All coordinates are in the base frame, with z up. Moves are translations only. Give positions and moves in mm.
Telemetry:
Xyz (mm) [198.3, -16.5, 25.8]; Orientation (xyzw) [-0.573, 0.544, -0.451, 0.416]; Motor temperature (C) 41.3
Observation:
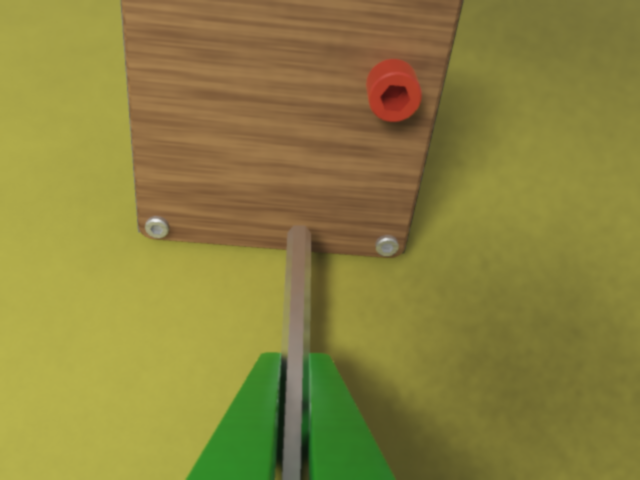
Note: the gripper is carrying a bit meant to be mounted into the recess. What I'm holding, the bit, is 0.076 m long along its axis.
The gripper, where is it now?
[198.3, -16.5, 25.8]
